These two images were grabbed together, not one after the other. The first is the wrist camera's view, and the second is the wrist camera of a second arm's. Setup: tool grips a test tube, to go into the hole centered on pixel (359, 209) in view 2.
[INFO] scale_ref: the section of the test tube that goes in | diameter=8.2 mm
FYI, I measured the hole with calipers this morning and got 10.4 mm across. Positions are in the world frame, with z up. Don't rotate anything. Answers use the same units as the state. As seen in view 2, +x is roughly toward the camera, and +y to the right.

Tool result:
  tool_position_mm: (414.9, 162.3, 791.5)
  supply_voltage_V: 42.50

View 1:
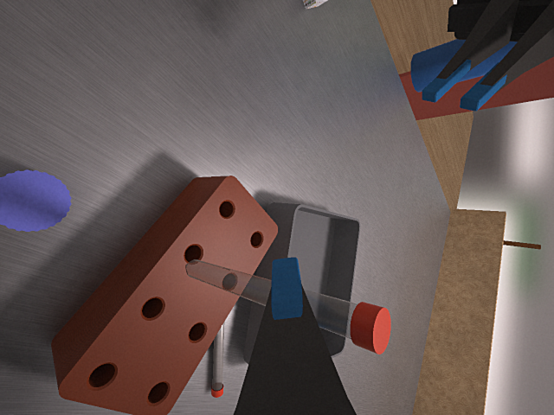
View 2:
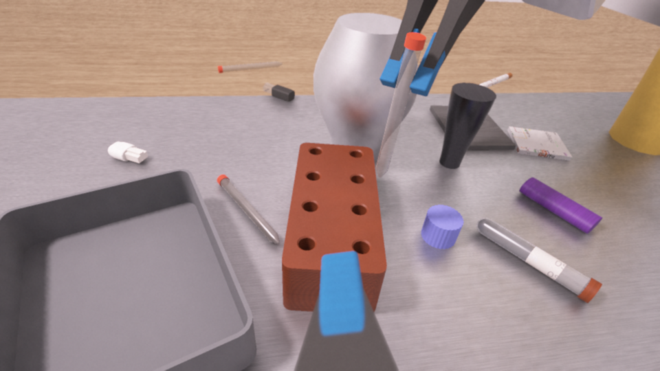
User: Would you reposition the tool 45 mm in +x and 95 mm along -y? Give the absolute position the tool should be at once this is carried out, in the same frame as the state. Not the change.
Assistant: (459.9, 67.3, 791.5)
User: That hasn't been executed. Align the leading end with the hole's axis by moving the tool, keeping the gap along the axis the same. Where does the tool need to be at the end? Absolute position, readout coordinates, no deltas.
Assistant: (424.1, 150.9, 791.5)
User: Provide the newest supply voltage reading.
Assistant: 42.50 V
